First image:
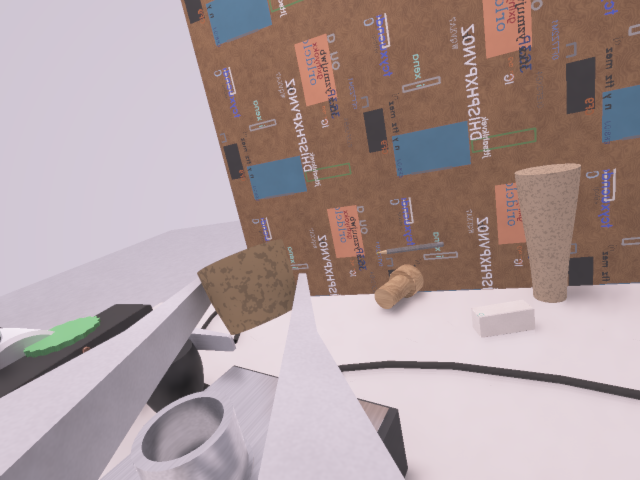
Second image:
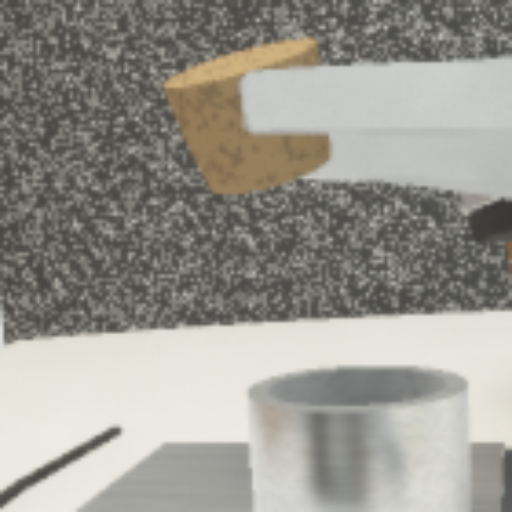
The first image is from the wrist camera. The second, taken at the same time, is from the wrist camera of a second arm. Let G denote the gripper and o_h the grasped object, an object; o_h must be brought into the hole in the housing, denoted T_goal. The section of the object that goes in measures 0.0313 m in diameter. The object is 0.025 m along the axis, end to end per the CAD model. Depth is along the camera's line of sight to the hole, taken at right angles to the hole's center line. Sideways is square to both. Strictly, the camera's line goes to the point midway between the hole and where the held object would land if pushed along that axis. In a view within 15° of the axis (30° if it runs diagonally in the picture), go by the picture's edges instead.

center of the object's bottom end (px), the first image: [266, 318]
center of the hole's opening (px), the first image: [184, 425]
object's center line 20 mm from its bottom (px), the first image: [245, 268]
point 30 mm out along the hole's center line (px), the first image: [160, 362]
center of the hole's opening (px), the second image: [357, 385]
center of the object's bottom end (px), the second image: [270, 170]
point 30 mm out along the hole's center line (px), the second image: [349, 216]
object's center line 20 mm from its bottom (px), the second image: [245, 83]
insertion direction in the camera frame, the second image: [0.04, 0.97, 0.26]
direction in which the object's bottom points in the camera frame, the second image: [0.23, 0.81, 0.54]
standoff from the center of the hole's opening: 40 mm
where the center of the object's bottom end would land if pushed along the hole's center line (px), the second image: [280, 351]
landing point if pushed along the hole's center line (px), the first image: [290, 407]

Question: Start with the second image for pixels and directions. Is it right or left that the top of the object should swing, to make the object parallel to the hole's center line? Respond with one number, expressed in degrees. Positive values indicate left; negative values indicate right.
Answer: -12

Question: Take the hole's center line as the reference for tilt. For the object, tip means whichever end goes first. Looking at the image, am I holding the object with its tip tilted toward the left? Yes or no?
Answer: No

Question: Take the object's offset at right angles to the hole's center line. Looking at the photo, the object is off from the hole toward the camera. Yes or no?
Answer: No

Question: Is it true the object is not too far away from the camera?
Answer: No

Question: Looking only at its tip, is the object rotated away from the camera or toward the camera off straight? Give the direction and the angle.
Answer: Away from the camera, 18°

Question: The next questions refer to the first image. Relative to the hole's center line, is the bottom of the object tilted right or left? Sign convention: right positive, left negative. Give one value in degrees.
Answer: 3

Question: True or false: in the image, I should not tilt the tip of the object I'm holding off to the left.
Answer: False
